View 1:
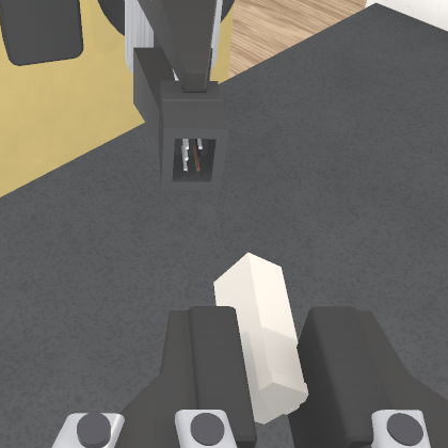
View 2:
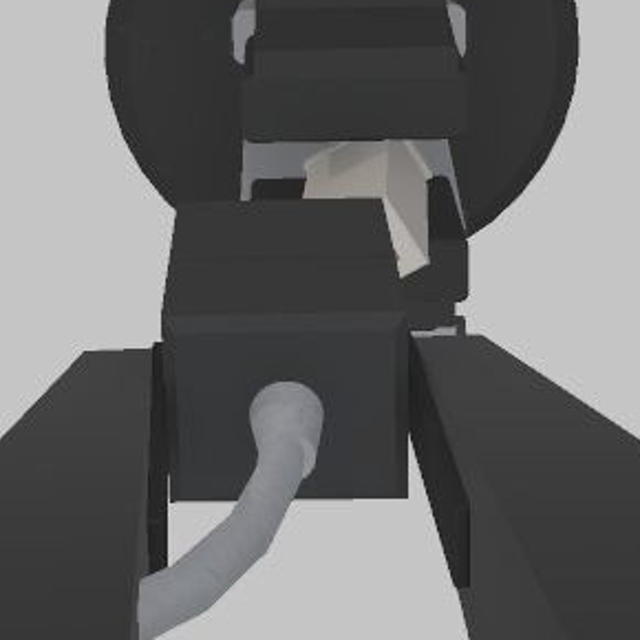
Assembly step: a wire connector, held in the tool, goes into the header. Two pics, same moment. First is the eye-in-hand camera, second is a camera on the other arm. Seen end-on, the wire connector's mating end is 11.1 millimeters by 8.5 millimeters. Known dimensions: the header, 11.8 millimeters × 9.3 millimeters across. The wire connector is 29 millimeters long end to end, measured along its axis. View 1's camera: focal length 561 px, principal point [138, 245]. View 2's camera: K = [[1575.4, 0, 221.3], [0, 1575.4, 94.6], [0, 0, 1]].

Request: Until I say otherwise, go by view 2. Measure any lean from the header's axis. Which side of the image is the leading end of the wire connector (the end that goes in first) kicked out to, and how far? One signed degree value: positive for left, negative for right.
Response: 5°

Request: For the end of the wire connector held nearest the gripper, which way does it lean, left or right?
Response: right

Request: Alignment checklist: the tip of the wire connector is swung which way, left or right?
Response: left

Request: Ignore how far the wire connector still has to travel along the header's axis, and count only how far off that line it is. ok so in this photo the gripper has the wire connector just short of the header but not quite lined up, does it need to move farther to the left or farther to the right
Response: farther to the left

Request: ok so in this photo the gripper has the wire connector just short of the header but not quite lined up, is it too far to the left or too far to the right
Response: too far to the right

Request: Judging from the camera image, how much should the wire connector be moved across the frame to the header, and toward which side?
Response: 7.5 mm toward the left

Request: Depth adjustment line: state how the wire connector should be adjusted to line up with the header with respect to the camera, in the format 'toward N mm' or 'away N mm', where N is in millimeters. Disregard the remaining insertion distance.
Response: toward 10.0 mm

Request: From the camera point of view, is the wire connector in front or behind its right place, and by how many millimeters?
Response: Behind, 10.0 mm

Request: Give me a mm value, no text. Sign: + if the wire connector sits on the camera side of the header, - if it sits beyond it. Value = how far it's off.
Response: -10.0
